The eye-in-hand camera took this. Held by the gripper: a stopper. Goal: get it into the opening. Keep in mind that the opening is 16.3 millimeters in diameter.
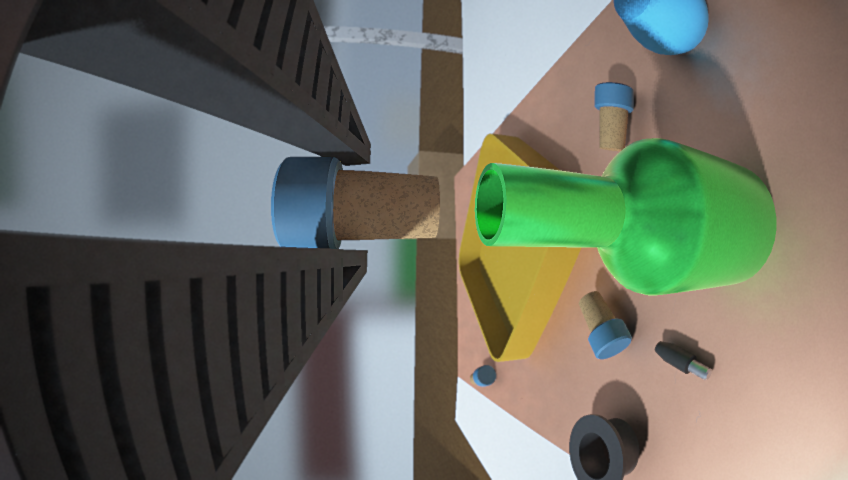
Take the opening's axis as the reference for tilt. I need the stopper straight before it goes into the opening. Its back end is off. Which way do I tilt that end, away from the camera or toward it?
Toward the camera.
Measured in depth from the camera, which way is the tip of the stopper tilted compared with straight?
Toward the camera
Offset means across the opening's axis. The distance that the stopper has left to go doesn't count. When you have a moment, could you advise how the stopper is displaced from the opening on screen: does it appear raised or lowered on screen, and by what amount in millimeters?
Lowered, 1.2 mm
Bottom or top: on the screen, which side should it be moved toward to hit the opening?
top
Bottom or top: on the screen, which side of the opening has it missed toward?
bottom
